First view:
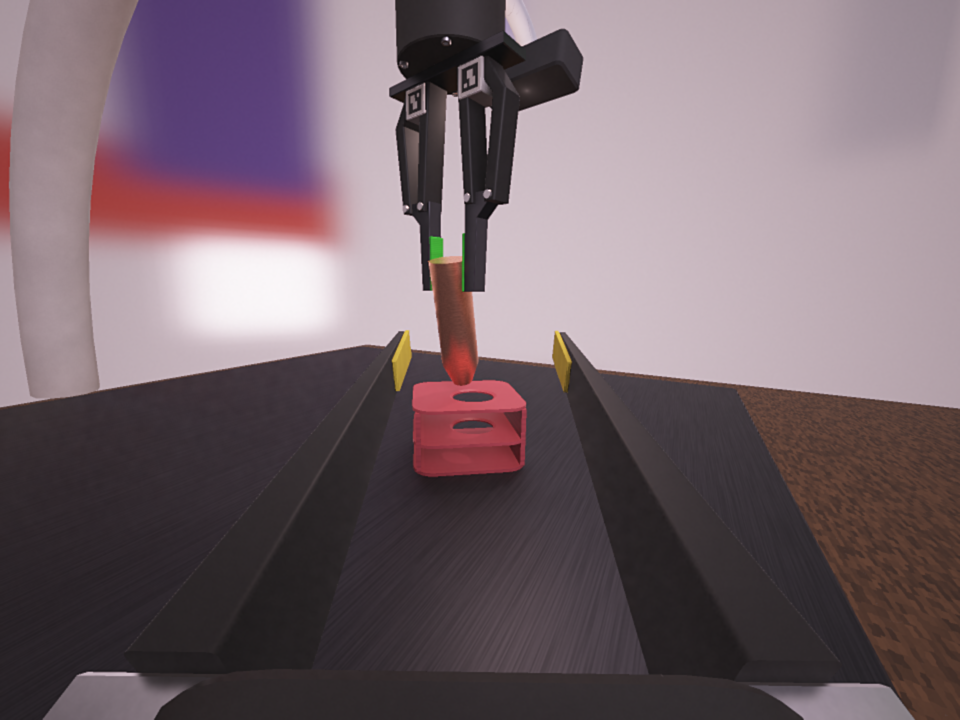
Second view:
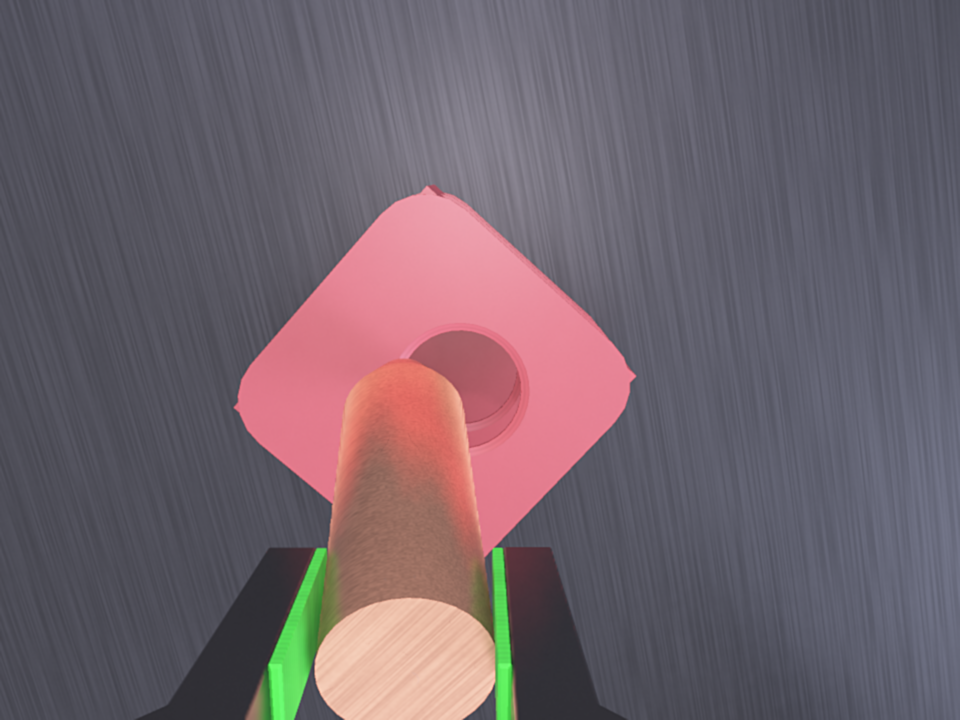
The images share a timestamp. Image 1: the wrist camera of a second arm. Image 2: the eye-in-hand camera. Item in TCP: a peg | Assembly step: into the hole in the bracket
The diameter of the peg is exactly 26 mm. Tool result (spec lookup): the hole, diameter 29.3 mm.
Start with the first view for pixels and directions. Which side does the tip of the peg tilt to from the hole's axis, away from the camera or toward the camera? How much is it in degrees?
14° away
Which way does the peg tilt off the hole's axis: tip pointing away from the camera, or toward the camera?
Away
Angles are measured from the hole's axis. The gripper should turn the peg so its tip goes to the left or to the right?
So the tip goes to the left.
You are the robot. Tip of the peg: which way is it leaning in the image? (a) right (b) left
a
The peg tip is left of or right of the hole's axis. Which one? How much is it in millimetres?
8 mm left
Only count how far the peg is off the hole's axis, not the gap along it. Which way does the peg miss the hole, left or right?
left
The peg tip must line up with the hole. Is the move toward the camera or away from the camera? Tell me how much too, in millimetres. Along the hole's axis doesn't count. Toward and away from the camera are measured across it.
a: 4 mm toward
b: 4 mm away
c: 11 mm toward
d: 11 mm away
c
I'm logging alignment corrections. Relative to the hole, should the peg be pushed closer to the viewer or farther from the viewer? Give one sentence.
It should be pushed closer to the viewer.
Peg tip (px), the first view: (462, 381)
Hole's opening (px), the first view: (473, 395)
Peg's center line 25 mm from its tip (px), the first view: (459, 350)
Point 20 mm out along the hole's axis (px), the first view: (473, 367)
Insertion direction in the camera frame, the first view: [-0.01, 0.99, 0.17]
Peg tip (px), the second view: (403, 384)
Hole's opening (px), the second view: (460, 391)
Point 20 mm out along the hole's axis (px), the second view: (458, 413)
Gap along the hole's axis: 7 mm
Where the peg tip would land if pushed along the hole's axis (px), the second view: (405, 377)
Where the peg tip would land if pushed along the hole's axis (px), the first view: (462, 391)
